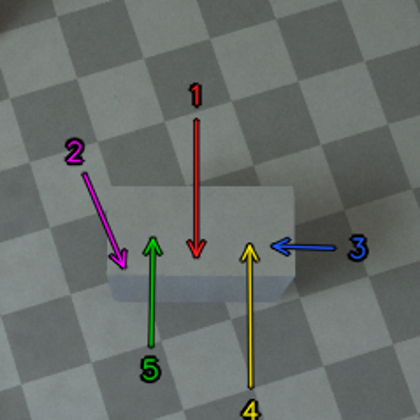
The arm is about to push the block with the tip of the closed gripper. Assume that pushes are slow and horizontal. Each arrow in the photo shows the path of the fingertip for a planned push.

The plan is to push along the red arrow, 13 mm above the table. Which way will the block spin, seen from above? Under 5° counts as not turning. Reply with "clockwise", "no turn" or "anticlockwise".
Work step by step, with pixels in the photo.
The push goes from (196, 120) to (196, 255).
In the photo, it goes mostly down.
The center of mass is at (197, 248). Projected to the push's height, it's at (196, 254).
The push's line passes through the center of mass.
Pushing down, through the center of mass, slides it with almost no turn.
Answer: no turn
